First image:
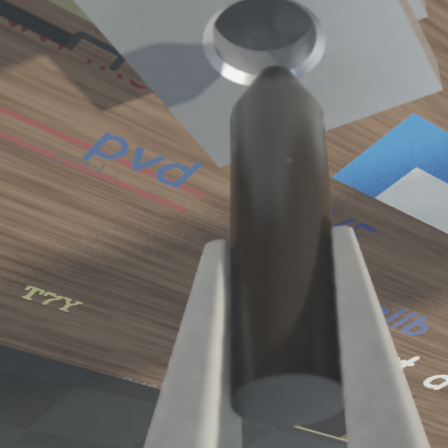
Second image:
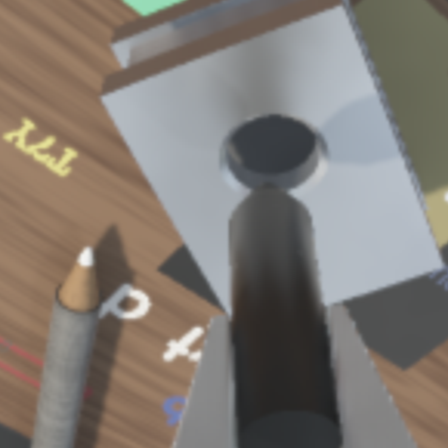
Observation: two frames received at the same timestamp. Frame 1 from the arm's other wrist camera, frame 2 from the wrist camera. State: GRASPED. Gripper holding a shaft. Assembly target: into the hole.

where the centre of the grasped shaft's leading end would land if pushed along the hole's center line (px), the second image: [265, 164]
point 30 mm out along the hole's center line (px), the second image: [283, 264]
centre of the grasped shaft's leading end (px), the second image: [267, 195]

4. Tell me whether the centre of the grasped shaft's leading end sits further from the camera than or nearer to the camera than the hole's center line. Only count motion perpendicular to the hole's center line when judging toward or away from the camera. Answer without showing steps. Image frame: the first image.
nearer

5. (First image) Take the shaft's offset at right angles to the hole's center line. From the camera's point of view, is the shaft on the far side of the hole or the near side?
The near side
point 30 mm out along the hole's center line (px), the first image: [270, 182]
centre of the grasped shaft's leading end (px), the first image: [275, 78]

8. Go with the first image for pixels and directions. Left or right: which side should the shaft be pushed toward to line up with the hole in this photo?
left

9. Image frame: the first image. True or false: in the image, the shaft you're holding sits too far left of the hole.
False
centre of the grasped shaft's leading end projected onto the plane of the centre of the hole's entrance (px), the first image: [273, 37]
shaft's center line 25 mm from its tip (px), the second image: [275, 290]
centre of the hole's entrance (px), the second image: [273, 159]
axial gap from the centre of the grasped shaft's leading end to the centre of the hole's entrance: 9.7 mm
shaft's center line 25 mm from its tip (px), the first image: [280, 201]
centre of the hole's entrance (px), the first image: [264, 43]

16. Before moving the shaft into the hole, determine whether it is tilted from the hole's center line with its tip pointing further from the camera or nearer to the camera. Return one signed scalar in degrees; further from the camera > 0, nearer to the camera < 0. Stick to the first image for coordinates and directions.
0.4

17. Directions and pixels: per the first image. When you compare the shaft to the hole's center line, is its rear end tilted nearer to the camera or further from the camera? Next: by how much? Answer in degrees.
0.4° nearer
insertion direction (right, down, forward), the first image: [-0.07, -0.79, 0.60]

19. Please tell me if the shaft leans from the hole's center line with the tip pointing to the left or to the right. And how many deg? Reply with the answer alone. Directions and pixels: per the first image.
0.4° right

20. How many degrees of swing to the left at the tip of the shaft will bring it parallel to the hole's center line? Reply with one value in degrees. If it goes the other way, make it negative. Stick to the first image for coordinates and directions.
0.4
